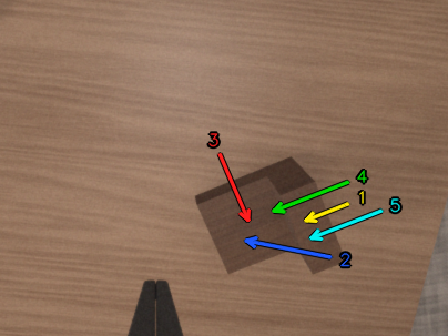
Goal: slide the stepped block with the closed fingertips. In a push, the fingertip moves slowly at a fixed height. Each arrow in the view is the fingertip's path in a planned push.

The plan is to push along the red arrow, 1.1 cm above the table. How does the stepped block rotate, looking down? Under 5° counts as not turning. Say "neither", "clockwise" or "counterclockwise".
counterclockwise
